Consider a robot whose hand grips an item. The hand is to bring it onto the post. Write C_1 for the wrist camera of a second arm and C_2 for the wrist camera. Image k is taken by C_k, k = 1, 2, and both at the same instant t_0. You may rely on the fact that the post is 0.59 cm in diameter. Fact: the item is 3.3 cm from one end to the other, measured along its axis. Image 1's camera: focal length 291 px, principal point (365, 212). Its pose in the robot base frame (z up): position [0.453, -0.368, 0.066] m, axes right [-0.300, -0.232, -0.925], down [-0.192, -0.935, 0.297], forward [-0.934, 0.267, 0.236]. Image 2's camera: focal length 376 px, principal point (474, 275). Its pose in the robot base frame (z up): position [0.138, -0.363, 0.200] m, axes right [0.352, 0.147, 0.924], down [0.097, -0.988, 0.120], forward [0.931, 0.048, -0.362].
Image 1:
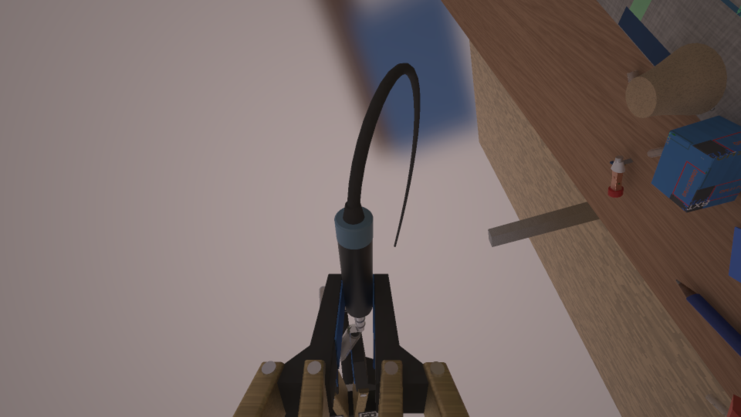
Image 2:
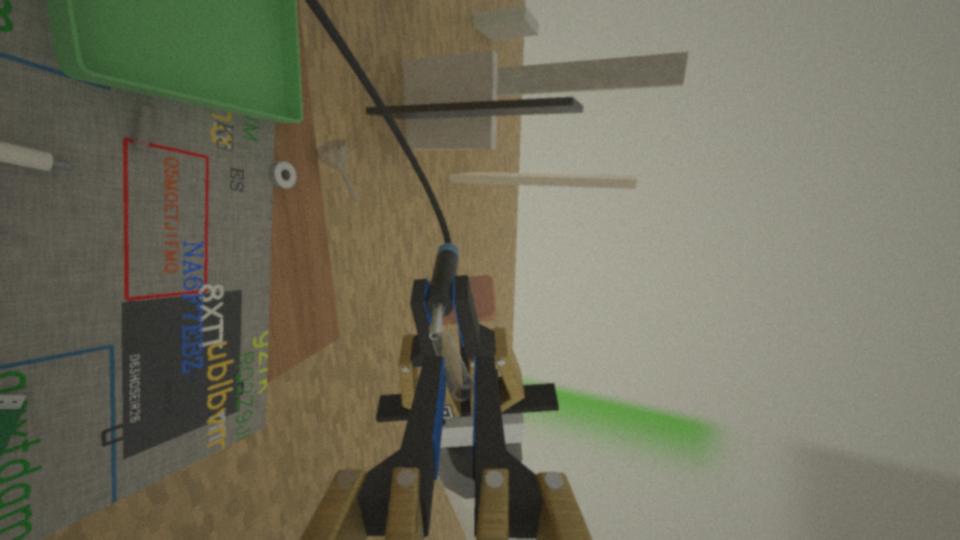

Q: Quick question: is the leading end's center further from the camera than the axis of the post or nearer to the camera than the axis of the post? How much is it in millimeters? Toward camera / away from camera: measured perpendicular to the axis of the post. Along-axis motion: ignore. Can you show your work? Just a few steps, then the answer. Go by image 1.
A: Leading end at (354, 331), post at (360, 328)
Gap along the axis ≈ 1.9 mm
Pushed straight on, it lands at (354, 329)
Its miss has a component of 0.7 px nearer to the camera
Scale that way ≈ 1.72 px/mm
Offset = 0.7 / 1.72 = 0.4 mm
Final answer: nearer, 0.4 mm
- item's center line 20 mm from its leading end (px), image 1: (345, 345)
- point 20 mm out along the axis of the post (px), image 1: (361, 344)
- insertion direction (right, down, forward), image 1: [-0.02, -0.74, -0.67]
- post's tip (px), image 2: (434, 336)
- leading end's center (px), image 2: (441, 339)
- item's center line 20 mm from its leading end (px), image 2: (453, 368)
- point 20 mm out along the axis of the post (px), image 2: (429, 367)
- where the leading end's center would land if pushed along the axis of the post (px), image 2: (442, 336)
